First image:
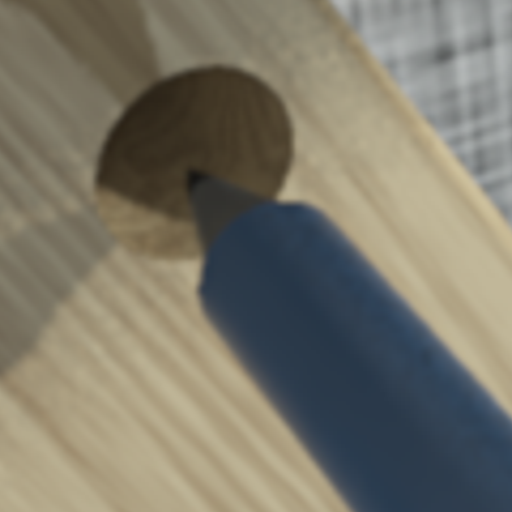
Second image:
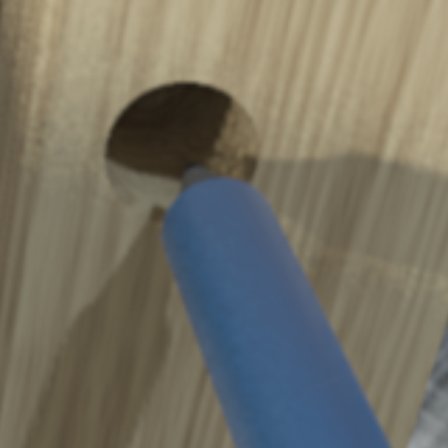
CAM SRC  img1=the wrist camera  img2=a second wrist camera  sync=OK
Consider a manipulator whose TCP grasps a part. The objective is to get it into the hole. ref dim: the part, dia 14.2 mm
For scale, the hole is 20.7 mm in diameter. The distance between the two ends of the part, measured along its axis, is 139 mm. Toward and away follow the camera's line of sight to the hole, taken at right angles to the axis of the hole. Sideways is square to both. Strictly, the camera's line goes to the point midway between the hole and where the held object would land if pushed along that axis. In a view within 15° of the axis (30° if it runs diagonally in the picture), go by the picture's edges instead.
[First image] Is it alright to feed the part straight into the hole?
Yes. It's lined up and straight, so slide it straight in.
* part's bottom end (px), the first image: [190, 174]
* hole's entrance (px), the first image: [196, 164]
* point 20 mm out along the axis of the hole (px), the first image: [283, 268]
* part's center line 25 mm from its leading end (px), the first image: [302, 310]
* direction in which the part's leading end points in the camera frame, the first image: [-0.39, -0.30, 0.87]
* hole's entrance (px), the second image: [182, 154]
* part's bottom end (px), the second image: [191, 166]
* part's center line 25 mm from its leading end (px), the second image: [229, 255]
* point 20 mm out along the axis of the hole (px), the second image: [211, 223]
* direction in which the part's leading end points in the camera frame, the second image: [-0.30, -0.55, 0.78]
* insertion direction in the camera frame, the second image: [-0.30, -0.56, 0.78]
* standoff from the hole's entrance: 1.8 mm
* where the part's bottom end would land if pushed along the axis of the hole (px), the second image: [189, 161]
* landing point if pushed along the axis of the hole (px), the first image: [183, 166]
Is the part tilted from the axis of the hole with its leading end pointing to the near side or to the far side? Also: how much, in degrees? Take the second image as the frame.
0°
